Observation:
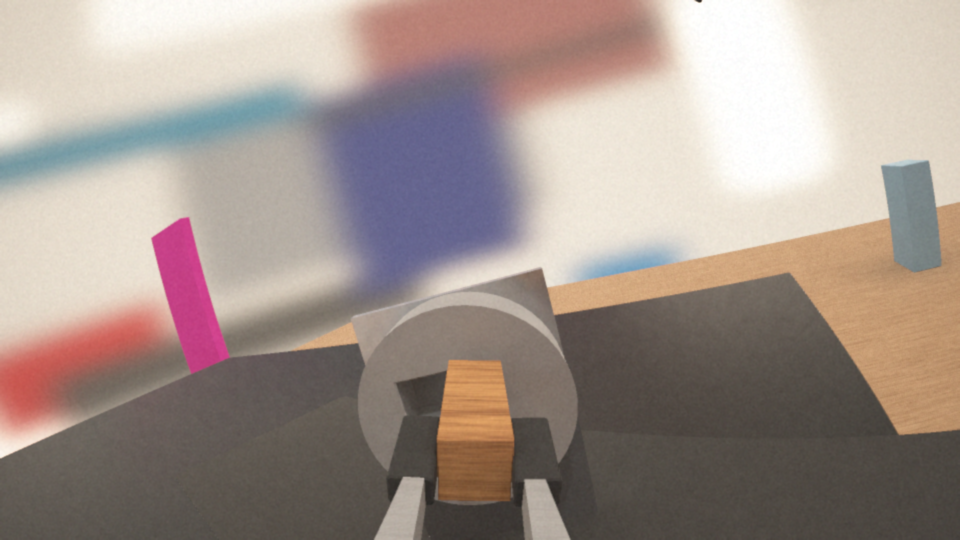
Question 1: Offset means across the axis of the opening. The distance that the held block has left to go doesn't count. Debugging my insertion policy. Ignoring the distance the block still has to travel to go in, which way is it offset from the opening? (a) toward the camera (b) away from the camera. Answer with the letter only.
a
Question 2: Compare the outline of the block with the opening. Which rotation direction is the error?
Clockwise
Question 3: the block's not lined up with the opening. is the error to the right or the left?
to the right
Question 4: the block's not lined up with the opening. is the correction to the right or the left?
to the left
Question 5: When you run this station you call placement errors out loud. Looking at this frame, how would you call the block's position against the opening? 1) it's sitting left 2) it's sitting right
2
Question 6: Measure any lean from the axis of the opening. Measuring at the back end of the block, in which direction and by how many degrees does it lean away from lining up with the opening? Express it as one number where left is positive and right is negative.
-3°
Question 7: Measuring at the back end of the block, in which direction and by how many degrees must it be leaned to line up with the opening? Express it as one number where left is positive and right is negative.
+3°
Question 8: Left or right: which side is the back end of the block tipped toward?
Right
